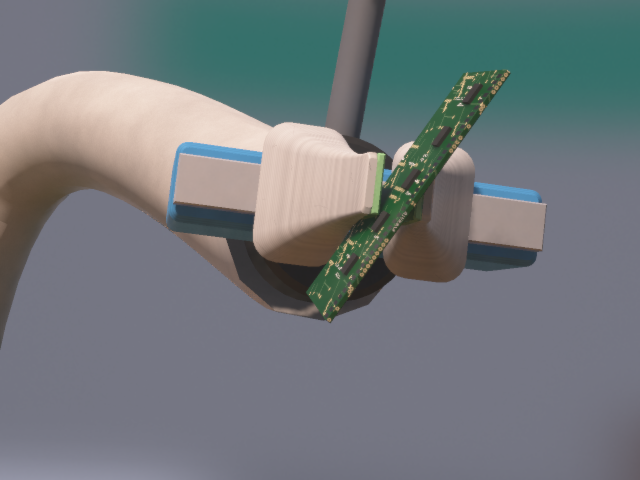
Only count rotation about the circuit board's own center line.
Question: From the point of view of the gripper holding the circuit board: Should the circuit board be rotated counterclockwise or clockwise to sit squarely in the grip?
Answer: Clockwise
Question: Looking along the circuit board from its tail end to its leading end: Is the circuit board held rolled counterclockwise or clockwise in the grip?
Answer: Counterclockwise
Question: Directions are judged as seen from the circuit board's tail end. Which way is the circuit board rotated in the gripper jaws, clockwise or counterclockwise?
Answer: Counterclockwise
